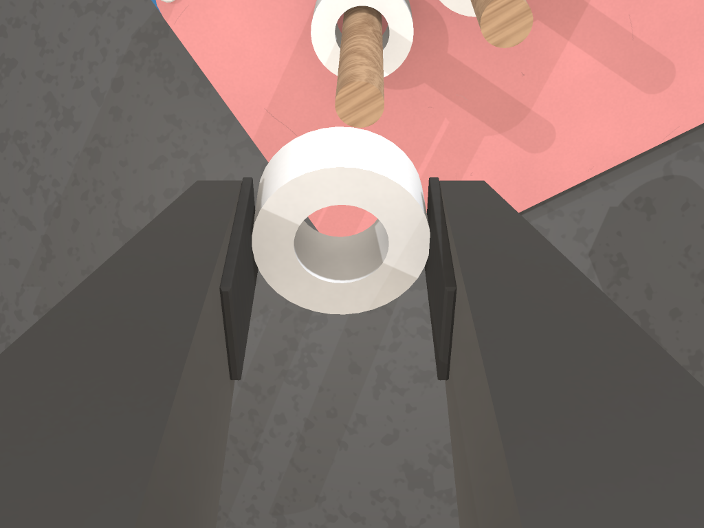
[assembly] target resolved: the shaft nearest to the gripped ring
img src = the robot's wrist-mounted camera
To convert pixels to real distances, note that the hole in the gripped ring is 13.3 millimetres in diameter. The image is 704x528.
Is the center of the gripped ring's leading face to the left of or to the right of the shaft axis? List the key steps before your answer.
Leading end at [340, 200], shaft at [359, 104]
Gap along the axis ≈ 44.7 mm
Pushed straight on, it lands at [347, 90]
Its miss has a component of 12.6 px left
Scale that way ≈ 5.07 px/mm
Offset = 12.6 / 5.07 = 2.5 mm
So: left
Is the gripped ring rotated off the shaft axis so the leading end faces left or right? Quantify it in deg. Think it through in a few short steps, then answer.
Leading end at [340, 200]
10 mm back along its center line: [341, 237]
If it were straight, that would be at [338, 234]
The difference has a component of 3.3 px right
At about 7.05 px/mm, that's 3.3 / 7.05 = 0.5 mm
Its back end leans asin(0.5 / 10) = 3° that way, so its leading end points left
So: 3 degrees left
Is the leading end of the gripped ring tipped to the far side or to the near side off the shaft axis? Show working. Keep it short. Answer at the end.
If it were straight, the gripped ring would be seen about 29° from end-on
It's seen about 32° from end-on
Its back end leans 32 - 29 = 3° to the far side, so its leading end points to the near side
So: near side
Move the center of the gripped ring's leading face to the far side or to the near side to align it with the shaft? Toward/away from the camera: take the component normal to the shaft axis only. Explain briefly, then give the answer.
Leading end at [340, 200], shaft at [359, 104]
Gap along the axis ≈ 44.7 mm
Pushed straight on, it lands at [347, 90]
Its miss has a component of 13.4 px to the near side
Scale that way ≈ 4.79 px/mm
Offset = 13.4 / 4.79 = 2.8 mm
So: far side
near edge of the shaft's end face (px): [360, 81]
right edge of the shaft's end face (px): [384, 106]
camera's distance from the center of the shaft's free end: 17.0 cm
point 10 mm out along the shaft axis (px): [358, 125]
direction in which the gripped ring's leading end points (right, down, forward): [-0.03, -0.58, 0.81]
